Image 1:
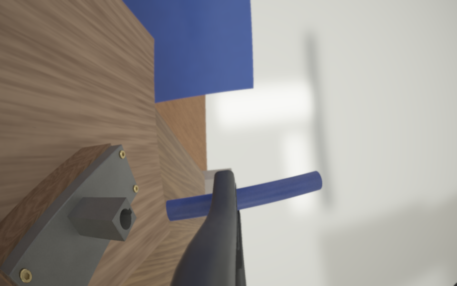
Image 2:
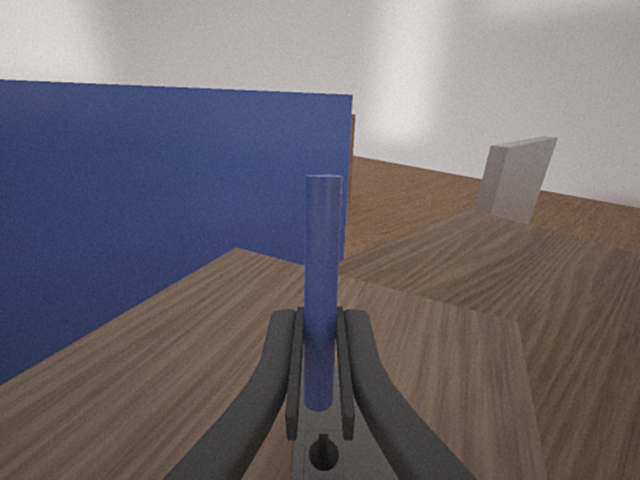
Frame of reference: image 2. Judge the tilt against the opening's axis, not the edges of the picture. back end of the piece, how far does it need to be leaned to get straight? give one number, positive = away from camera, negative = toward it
-9°
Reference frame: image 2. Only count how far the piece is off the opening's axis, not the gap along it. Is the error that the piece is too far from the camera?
Yes
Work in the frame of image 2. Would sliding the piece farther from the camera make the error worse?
Yes
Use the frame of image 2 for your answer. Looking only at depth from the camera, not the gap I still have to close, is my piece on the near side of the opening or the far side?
It's on the far side.
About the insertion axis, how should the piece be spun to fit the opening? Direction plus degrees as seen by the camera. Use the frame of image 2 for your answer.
CCW 15°
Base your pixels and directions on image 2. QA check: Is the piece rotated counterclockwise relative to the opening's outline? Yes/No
No
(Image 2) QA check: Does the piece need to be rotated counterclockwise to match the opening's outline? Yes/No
Yes
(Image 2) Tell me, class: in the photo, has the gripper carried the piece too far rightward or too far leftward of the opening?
It has carried it too far leftward.
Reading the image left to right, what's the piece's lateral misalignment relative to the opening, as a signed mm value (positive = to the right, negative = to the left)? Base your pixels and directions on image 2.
-2.2 mm
